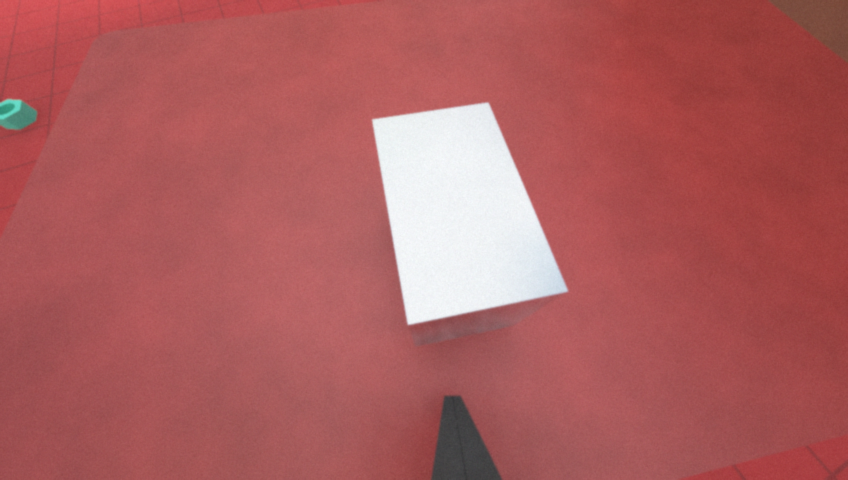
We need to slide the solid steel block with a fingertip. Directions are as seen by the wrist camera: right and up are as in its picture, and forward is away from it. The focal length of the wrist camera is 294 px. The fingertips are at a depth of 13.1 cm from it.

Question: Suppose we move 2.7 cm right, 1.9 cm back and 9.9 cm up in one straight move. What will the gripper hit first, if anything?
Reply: The solid steel block
